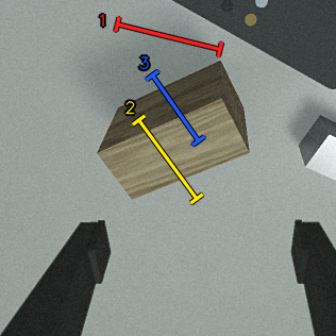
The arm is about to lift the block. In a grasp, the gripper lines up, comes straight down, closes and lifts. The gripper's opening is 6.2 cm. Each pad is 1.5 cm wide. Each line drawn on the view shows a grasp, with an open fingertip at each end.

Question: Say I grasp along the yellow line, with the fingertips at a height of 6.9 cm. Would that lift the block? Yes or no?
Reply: No
